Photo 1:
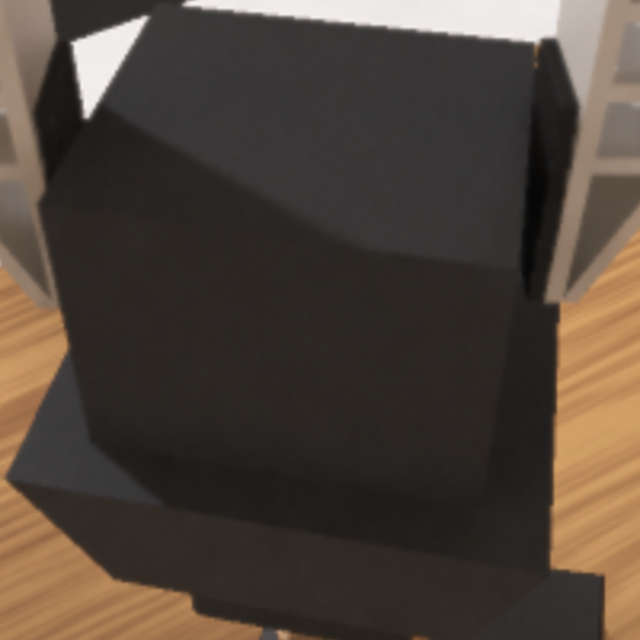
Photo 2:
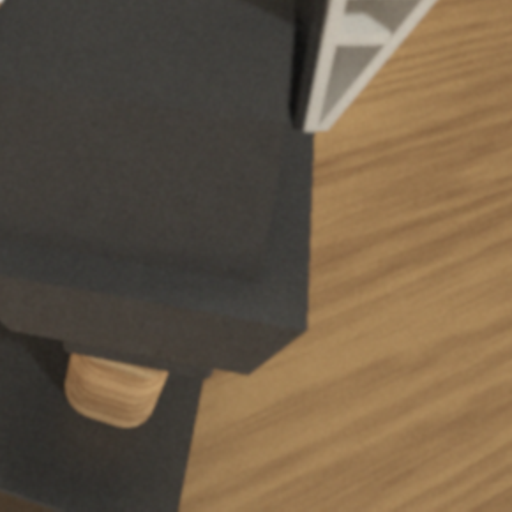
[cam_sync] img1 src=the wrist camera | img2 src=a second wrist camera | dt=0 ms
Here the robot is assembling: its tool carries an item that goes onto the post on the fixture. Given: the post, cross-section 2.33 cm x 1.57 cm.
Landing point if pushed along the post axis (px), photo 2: (138, 341)

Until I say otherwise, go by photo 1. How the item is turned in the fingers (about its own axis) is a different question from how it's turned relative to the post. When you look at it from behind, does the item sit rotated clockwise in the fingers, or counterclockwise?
clockwise
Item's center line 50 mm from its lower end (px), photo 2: (145, 161)
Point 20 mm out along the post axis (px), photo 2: (140, 294)
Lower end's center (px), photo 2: (147, 313)
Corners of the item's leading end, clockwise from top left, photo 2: (91, 255), (225, 278), (211, 381), (62, 352)

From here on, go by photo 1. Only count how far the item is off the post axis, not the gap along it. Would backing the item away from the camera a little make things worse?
Yes

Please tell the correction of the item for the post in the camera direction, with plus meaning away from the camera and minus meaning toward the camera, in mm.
-1.3 mm
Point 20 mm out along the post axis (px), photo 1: (324, 533)

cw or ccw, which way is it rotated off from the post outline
ccw

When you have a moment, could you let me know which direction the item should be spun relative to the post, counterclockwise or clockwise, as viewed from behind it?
Clockwise

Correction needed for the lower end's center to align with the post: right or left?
Right

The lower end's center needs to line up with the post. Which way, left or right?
Right
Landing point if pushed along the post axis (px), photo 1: (329, 607)
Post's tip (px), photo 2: (126, 338)

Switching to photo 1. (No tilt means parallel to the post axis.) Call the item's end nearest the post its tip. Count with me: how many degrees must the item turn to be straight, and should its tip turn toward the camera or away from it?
5 degrees, toward the camera.

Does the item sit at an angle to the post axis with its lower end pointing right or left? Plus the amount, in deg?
Left, 9 degrees

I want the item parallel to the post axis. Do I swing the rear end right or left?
Left
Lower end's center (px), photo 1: (314, 558)
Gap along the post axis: 13.2 mm
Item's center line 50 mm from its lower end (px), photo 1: (312, 331)
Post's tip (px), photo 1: (346, 609)

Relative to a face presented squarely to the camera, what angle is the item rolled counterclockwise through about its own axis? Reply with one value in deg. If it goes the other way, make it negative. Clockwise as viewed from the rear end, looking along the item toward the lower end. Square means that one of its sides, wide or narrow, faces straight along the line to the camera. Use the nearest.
-12
